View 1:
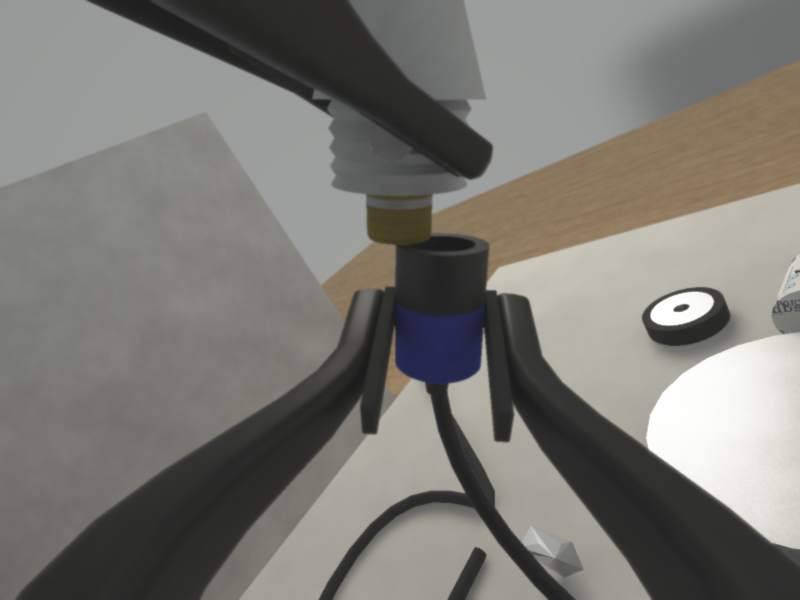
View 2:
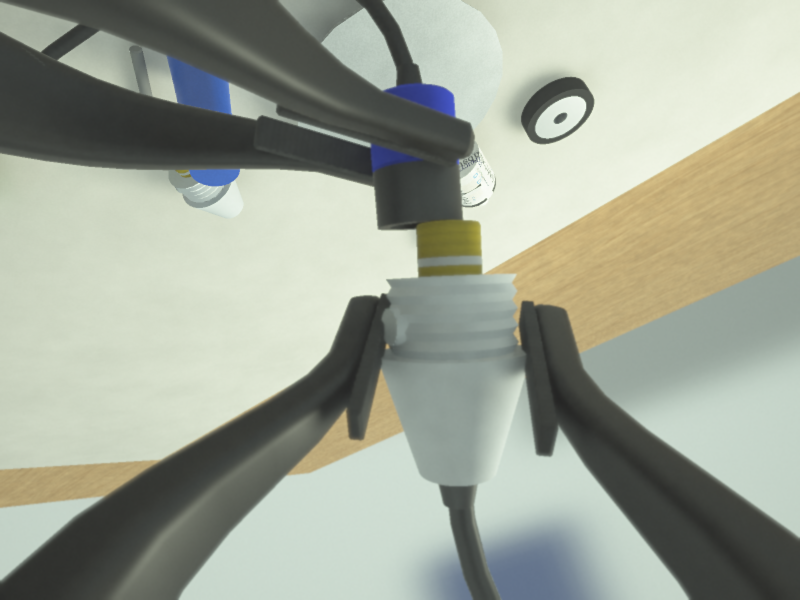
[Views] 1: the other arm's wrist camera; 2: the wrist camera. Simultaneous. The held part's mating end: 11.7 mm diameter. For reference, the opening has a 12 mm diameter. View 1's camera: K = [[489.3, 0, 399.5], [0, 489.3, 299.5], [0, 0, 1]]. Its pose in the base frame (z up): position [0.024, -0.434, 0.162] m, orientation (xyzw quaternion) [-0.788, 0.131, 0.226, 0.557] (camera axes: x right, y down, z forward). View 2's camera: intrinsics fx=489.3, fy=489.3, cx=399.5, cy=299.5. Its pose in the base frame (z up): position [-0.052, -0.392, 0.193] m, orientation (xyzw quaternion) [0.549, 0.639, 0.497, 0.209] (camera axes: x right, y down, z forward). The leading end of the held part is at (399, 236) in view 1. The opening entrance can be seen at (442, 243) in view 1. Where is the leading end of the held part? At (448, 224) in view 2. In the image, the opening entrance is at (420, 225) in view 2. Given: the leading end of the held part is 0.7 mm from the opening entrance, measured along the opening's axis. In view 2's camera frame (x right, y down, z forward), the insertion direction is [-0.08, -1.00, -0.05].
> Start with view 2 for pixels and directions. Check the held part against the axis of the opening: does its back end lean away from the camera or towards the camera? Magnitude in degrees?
1 degree towards

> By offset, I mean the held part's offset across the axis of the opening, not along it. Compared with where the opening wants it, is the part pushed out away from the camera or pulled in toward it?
Pulled in

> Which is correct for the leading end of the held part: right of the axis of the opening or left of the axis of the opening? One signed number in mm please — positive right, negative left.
5.2
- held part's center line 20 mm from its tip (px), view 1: (399, 118)
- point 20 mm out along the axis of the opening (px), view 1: (446, 123)
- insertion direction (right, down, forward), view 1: [-0.01, 0.94, 0.35]
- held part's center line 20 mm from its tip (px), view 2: (452, 334)
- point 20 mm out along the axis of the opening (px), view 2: (428, 327)
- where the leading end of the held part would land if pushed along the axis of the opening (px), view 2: (447, 219)
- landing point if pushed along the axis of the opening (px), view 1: (399, 240)

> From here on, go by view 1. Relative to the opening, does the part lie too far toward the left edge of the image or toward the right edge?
It lies too far toward the left edge.
